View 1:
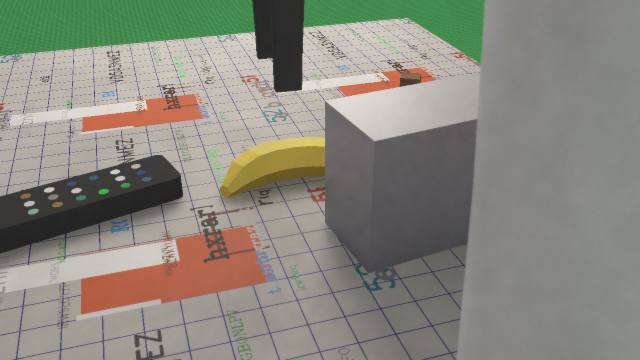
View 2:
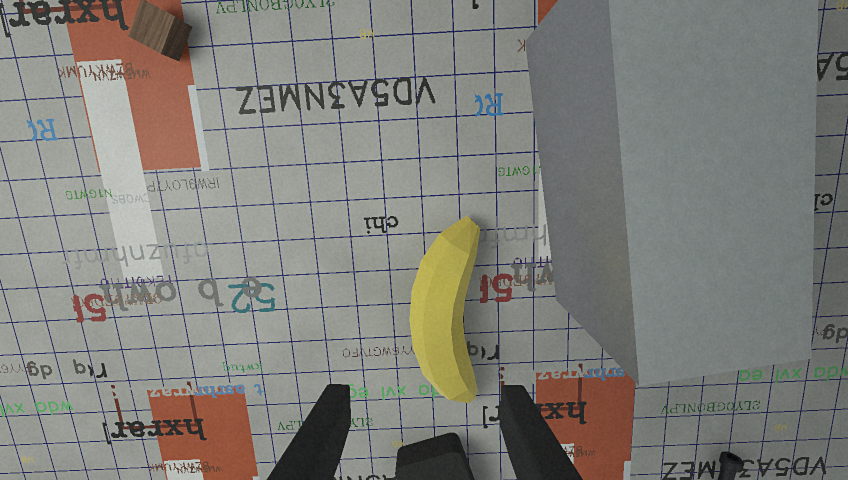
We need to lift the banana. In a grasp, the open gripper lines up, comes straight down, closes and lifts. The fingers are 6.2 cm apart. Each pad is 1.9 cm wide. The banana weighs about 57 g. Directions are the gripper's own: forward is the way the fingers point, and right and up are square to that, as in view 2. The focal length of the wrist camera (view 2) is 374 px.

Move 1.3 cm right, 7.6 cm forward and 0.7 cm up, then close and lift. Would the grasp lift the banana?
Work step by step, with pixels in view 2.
Open fingertips: (396, 316) and (498, 316)
Their height above the table: 0.9 cm
Way in: clear.
The fingers overlap it by 1.9 cm from their tips.
Width at the pads: 3.2 cm
Once gripped, the pads press on it head-on.
Weight: about 57 g
Center of mass: (444, 318), 0.5 cm horizontally from the middle of where it's gripped
The pads can hold that.
Answer: Yes.
